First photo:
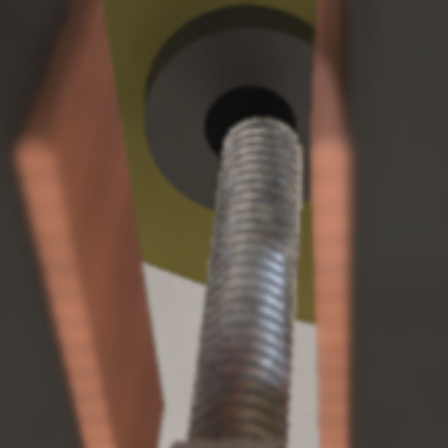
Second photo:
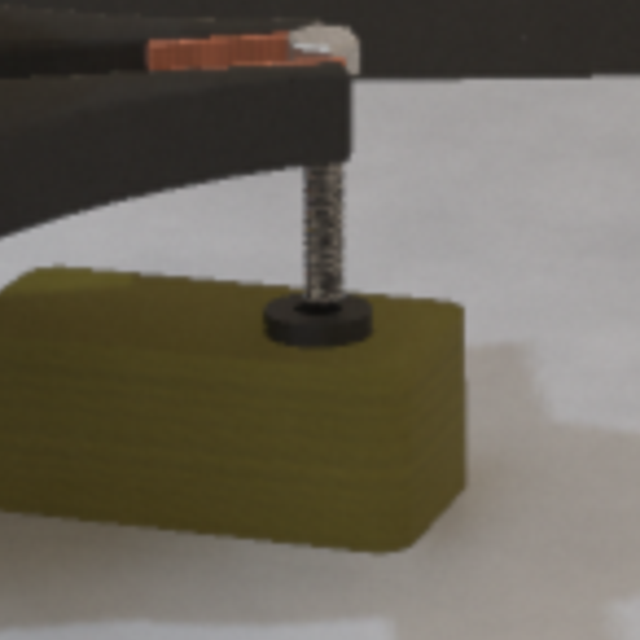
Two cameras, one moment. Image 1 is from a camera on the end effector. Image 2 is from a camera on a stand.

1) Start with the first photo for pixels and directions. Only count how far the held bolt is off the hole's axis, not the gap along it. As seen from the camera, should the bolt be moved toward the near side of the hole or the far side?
near
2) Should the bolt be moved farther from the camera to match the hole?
No
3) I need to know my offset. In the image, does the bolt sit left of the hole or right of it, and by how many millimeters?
Right of it, 0.8 mm
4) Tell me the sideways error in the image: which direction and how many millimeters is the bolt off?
Right, 0.8 mm
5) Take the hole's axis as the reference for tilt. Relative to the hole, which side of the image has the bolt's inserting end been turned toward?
Right
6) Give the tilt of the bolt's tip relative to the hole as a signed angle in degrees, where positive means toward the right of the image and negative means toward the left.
+6°
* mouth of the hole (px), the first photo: [250, 128]
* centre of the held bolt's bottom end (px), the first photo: [263, 150]
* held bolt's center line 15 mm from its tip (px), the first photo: [252, 274]
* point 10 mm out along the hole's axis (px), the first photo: [258, 205]
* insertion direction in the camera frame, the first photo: [-0.11, -0.73, 0.67]
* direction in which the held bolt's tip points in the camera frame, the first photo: [0.00, -0.74, 0.68]
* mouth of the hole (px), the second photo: [318, 308]
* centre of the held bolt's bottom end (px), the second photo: [323, 296]
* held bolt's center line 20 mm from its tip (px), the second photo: [323, 167]
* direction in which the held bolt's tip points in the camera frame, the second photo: [0.02, 0.94, 0.34]
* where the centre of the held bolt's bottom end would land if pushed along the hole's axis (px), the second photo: [324, 306]
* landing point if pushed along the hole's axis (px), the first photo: [262, 139]
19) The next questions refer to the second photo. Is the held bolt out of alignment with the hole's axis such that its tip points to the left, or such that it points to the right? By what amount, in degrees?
left, 1°
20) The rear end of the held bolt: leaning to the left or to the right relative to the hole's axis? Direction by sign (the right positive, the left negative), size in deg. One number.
1
